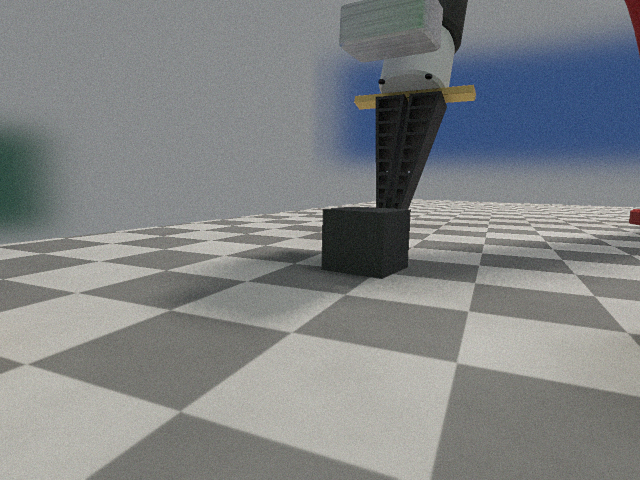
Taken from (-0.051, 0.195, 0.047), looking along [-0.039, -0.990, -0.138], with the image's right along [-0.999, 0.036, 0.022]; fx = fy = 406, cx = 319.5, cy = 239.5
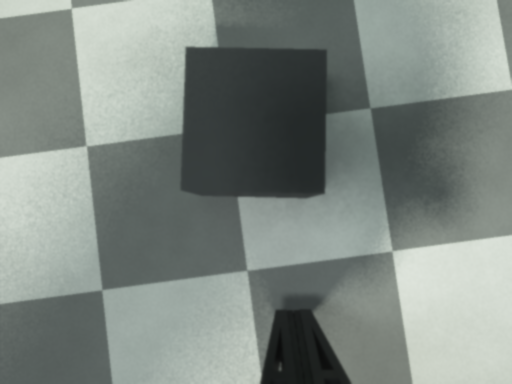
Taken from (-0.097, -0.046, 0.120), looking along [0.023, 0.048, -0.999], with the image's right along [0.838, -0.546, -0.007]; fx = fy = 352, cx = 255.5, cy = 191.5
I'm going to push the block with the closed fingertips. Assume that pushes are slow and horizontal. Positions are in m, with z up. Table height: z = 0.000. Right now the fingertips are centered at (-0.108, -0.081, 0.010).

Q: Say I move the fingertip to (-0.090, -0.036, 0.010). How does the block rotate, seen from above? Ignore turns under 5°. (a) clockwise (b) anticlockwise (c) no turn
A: c
